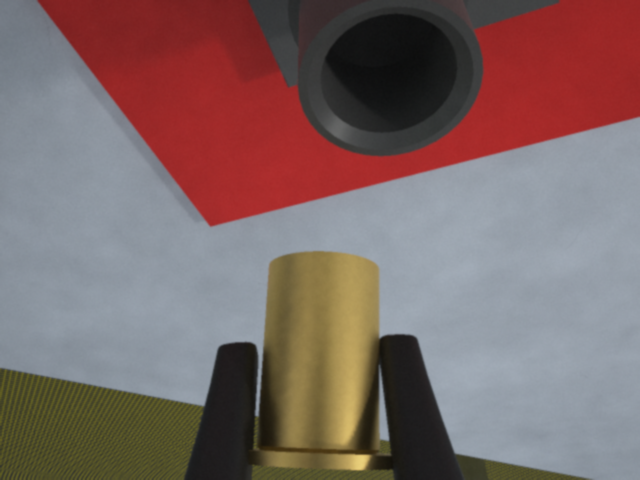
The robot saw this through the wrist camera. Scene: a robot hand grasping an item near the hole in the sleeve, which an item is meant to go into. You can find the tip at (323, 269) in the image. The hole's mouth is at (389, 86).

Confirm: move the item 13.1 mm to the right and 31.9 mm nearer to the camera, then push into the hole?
Not yet. Swing the item's tail end 5° to the right and 20° nearer to the camera, pivoting on its tip. Then make that move, and push it straight in.
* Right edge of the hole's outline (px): (459, 79)
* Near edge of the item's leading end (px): (317, 251)
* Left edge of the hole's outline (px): (321, 92)
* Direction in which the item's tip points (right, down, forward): [0.03, -0.94, 0.34]
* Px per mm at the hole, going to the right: 6.7
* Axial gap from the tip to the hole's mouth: 9.3 mm
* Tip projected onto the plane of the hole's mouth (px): (323, 231)
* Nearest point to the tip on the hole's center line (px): (395, 125)
